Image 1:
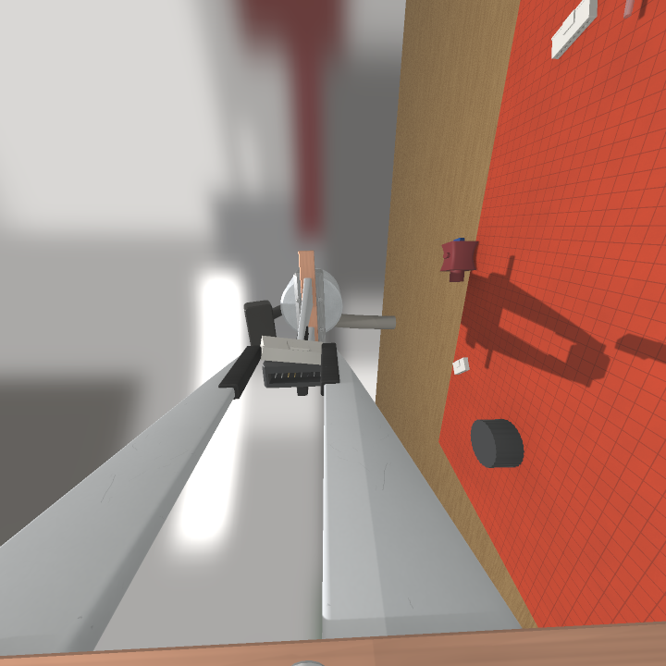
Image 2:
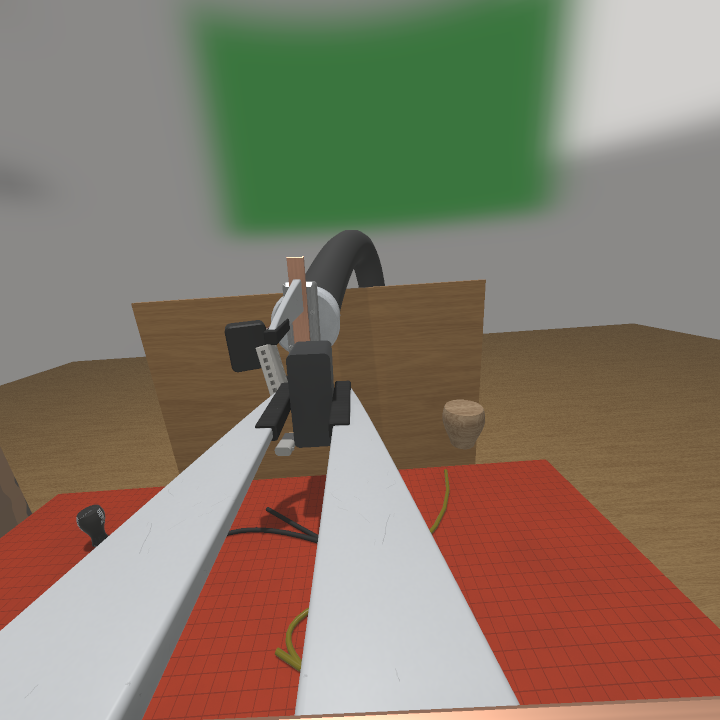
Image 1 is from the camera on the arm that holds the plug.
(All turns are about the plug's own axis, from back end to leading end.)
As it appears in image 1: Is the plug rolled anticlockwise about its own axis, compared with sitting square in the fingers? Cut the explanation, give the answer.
no

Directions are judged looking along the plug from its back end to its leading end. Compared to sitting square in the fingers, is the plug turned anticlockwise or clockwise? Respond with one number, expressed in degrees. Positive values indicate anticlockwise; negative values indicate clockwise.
-15

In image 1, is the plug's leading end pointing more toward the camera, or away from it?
away

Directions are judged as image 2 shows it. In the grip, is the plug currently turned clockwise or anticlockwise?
anticlockwise

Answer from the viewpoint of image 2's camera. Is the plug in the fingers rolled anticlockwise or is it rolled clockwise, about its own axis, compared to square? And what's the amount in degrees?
anticlockwise, 15°
